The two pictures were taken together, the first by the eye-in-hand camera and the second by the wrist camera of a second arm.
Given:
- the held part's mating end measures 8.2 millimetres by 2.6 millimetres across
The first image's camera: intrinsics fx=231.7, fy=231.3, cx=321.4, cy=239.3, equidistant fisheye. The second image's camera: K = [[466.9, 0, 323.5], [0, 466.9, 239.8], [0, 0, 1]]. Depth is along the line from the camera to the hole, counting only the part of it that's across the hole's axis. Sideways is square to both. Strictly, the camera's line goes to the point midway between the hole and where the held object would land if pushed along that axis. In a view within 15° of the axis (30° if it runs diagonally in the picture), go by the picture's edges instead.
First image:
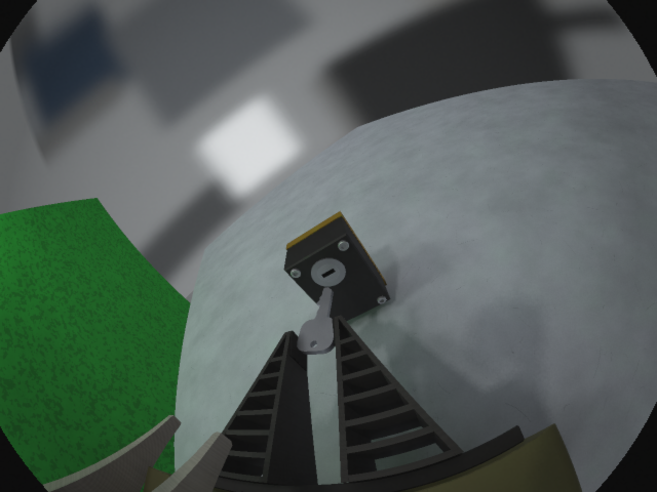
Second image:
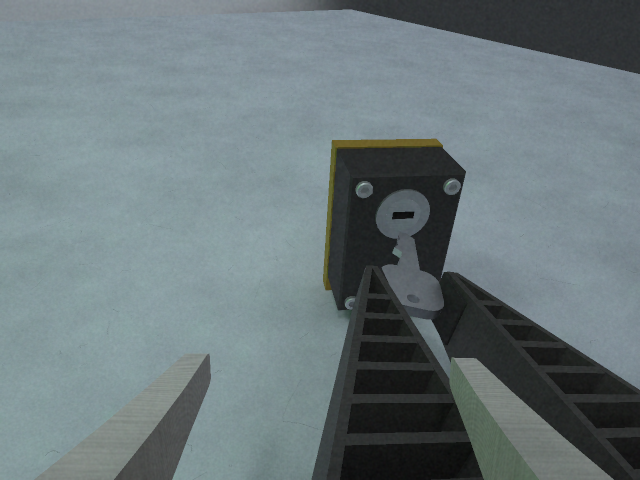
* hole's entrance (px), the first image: [328, 273]
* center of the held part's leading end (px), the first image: [326, 288]
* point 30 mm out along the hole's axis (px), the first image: [332, 306]
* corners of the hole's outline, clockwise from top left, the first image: [321, 274], [333, 268], [335, 271], [323, 278]
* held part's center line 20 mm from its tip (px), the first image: [321, 315]
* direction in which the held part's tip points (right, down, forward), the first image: [0.16, -0.58, 0.80]
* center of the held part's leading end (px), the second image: [401, 235]
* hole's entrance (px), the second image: [403, 215]
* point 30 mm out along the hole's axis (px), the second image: [430, 259]
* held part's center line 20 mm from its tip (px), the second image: [406, 266]
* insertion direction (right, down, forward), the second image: [-0.17, -0.54, 0.82]
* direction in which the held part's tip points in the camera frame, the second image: [0.07, -0.53, 0.84]
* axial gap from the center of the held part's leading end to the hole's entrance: 10.4 mm
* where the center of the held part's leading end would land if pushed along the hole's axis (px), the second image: [393, 221]
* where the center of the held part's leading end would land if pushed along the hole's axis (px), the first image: [325, 278]

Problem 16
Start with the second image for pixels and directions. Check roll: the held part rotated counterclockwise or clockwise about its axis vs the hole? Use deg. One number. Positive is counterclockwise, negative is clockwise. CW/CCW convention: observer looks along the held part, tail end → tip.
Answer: -9

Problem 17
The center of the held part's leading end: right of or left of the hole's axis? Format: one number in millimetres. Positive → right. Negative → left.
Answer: -4.3

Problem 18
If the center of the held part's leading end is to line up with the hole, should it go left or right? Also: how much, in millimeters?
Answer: 4.3 mm right

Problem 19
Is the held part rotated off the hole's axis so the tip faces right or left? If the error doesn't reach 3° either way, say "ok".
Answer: right

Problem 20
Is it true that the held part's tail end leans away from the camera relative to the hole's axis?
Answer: no

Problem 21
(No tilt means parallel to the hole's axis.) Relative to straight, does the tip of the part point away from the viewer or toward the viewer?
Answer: away
